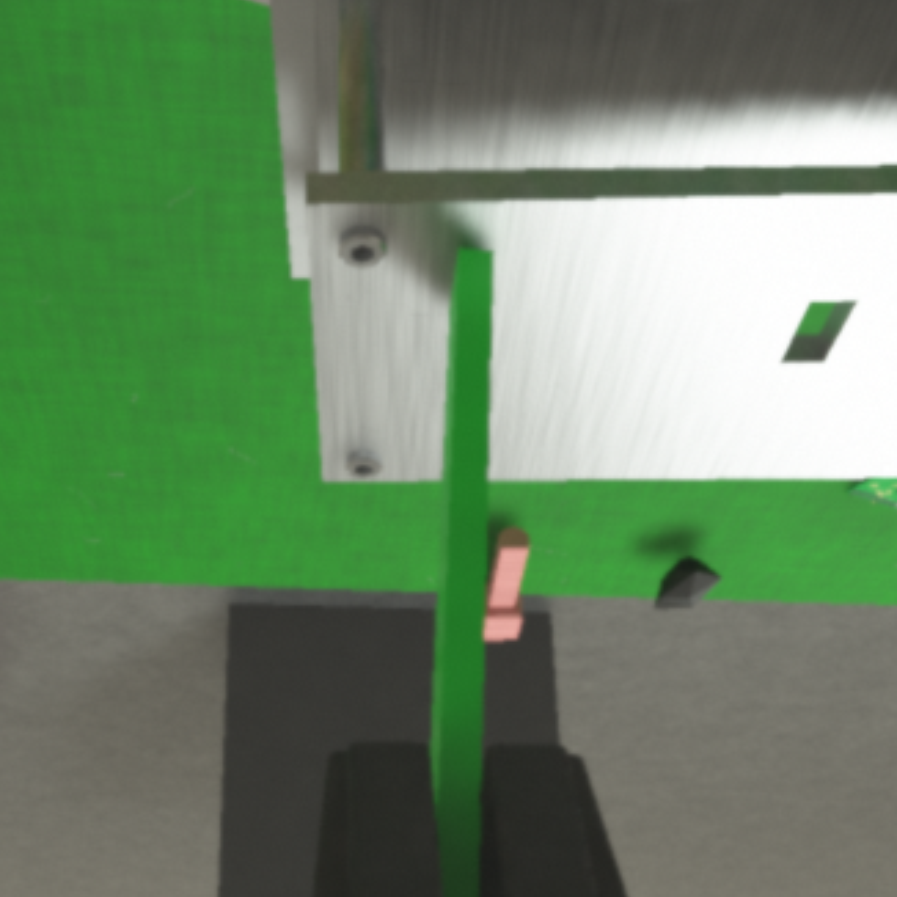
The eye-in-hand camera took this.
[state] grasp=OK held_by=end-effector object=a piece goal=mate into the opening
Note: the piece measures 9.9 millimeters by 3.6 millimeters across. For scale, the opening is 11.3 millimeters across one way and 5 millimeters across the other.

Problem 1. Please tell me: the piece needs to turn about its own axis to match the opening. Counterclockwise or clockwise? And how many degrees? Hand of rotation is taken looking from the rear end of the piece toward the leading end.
Counterclockwise, 3 degrees
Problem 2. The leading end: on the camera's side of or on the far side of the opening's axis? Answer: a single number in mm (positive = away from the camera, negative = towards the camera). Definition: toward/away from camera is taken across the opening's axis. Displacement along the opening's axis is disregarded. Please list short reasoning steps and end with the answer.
Leading end at (470, 281), opening at (817, 333)
Gap along the axis ≈ 0.3 mm
Pushed straight in, it lands at (470, 279)
Its miss has a component of 111.7 px towards the camera
Scale that way ≈ 5.65 px/mm
Offset = 111.7 / 5.65 = 19.8 mm
Answer: -19.8
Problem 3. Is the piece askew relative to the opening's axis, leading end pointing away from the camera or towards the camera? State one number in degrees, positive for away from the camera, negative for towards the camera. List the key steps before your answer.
Leading end at (470, 281)
50 mm back along its center line: (455, 727)
If it were straight, that would be at (489, 729)
The difference has a component of 5.0 px towards the camera
At about 4.06 px/mm, that's 5.0 / 4.06 = 1.2 mm
Its rear end leans asin(1.2 / 50) = 1° that way, so its leading end points away from the camera
Answer: 1
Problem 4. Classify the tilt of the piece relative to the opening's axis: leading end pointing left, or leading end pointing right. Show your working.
Leading end at (470, 281)
50 mm back along its center line: (455, 727)
If it were straight, that would be at (489, 729)
The difference has a component of 31.6 px left
At about 10.9 px/mm, that's 31.6 / 10.9 = 2.9 mm
Its rear end leans asin(2.9 / 50) = 3° that way, so its leading end points right
Answer: Right
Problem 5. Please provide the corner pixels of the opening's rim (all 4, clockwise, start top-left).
(810, 301), (857, 300), (823, 362), (779, 363)
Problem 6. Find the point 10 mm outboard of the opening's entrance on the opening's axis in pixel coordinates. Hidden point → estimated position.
(829, 409)
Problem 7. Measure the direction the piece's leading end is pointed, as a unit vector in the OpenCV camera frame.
[0.07, -0.93, 0.37]
